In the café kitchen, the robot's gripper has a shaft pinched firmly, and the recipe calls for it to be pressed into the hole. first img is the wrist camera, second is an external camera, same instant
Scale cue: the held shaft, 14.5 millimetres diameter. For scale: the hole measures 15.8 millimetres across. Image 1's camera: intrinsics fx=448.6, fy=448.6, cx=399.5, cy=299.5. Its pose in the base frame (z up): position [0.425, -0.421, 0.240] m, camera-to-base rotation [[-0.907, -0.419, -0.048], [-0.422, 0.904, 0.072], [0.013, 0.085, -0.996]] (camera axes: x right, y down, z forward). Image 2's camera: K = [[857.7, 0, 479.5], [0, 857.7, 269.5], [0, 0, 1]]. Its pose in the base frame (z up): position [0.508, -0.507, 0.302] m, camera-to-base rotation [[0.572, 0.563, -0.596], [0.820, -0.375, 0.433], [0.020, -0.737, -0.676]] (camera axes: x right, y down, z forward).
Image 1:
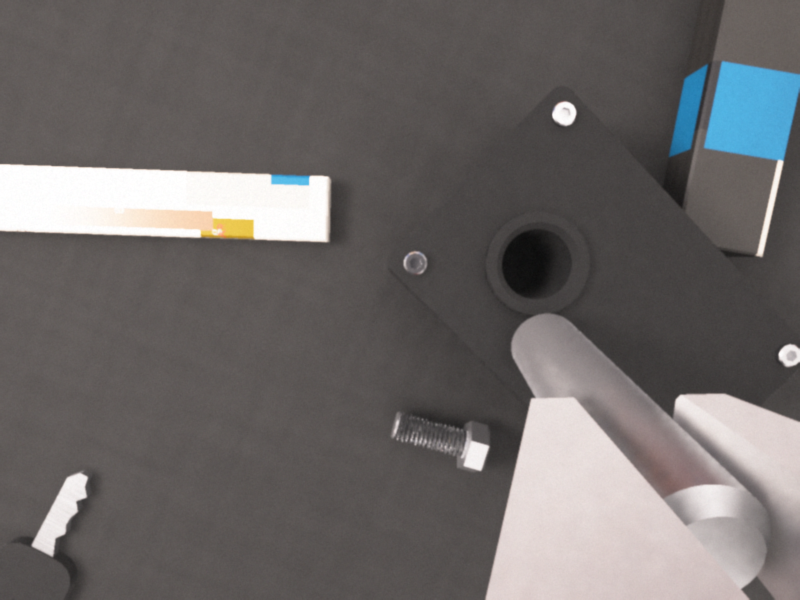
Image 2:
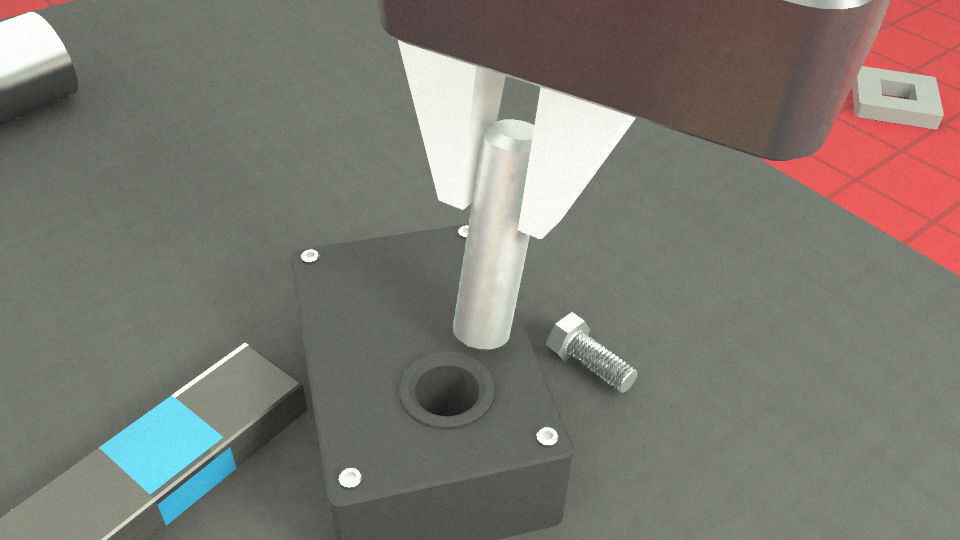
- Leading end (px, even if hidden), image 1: [542, 341]
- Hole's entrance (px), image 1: [538, 264]
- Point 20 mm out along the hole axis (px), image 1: [575, 265]
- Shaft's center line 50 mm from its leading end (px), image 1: [670, 506]
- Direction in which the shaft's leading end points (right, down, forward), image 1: [0.01, -0.29, 0.96]
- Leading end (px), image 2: [480, 337]
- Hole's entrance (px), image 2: [447, 386]
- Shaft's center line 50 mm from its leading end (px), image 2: [511, 159]
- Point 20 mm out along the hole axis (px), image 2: [446, 329]
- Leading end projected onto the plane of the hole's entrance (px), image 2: [480, 340]
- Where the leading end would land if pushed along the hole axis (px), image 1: [540, 340]
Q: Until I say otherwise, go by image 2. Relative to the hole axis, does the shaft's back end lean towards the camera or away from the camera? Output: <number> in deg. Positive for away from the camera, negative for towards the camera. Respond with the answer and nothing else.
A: 9.7
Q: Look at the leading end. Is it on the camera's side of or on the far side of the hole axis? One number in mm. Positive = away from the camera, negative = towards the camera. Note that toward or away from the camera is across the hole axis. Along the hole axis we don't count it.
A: 15.1
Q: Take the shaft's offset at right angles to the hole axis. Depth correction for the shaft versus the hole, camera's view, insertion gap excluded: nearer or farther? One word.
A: nearer
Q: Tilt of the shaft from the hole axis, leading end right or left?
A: Left
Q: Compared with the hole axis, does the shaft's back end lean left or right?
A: Right
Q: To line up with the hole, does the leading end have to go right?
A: No
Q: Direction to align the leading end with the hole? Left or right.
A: Left
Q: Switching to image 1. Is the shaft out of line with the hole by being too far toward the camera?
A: No
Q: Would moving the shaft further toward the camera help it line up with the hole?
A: Yes
